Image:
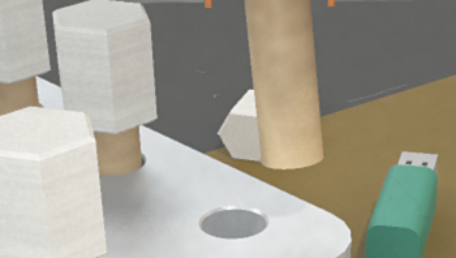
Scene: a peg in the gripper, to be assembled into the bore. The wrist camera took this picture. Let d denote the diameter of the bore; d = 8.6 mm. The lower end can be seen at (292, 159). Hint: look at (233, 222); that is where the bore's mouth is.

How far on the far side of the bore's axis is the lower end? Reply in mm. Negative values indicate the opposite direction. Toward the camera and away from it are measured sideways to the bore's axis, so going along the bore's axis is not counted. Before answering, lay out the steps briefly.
Lower end at (292, 159), bore at (233, 222)
Gap along the axis ≈ 9.1 mm
Pushed straight in, it lands at (293, 222)
Its miss has a component of 1.6 px towards the camera
Scale that way ≈ 3.59 px/mm
Offset = 1.6 / 3.59 = 0.4 mm
Answer: -0.4
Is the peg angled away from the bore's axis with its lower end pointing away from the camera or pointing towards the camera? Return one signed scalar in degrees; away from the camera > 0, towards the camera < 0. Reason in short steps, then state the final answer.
Lower end at (292, 159)
10 mm back along its center line: (285, 81)
If it were straight, that would be at (291, 85)
The difference has a component of 4.5 px away from the camera
At about 3.05 px/mm, that's 4.5 / 3.05 = 1.5 mm
Its back end leans asin(1.5 / 10) = 9° that way, so its lower end points towards the camera
Answer: -9
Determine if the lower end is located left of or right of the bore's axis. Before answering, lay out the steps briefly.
Lower end at (292, 159), bore at (233, 222)
Gap along the axis ≈ 9.1 mm
Pushed straight in, it lands at (293, 222)
Its miss has a component of 59.1 px right
Scale that way ≈ 7.61 px/mm
Offset = 59.1 / 7.61 = 7.8 mm
Answer: Right
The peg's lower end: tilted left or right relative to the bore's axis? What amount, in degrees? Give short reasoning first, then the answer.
Lower end at (292, 159)
10 mm back along its center line: (285, 81)
If it were straight, that would be at (291, 85)
The difference has a component of 6.5 px left
At about 8.09 px/mm, that's 6.5 / 8.09 = 0.8 mm
Its back end leans asin(0.8 / 10) = 5° that way, so its lower end points right
Answer: Right, 5 degrees
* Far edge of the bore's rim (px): (234, 207)
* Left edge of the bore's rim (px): (201, 222)
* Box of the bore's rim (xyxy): [201, 207, 266, 237]
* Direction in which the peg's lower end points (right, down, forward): [0.09, 0.91, 0.41]
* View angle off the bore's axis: 62 degrees
